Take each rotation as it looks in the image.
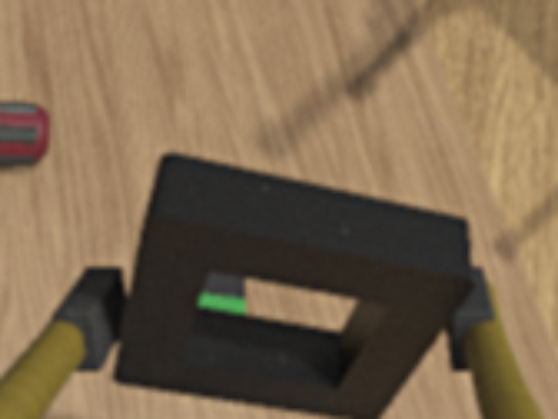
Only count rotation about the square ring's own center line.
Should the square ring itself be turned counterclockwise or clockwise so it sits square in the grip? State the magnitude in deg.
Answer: 19° counterclockwise
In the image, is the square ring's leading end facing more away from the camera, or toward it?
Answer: Away
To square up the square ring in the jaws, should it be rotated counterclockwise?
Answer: Yes
